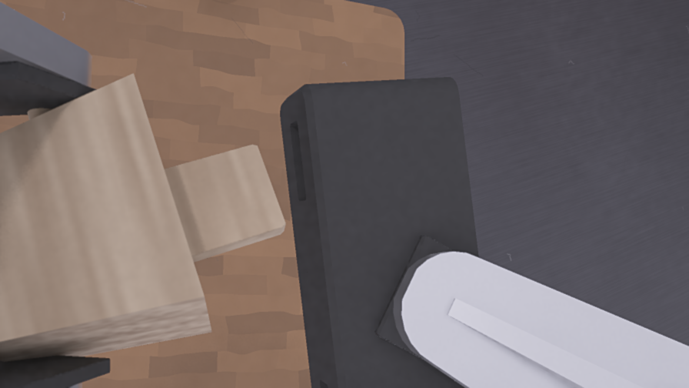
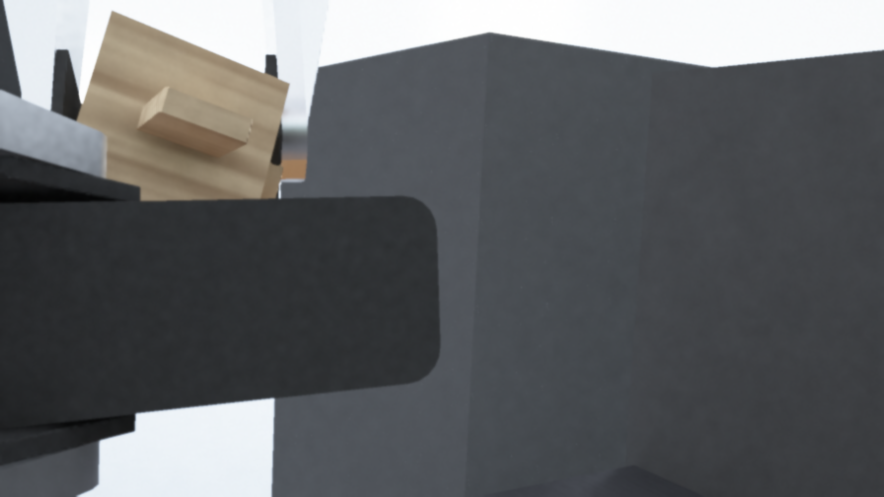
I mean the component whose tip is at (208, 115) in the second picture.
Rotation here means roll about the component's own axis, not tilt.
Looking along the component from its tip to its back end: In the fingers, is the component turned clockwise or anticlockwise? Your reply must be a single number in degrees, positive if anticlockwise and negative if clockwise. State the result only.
-17

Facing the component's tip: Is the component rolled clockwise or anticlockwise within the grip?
clockwise
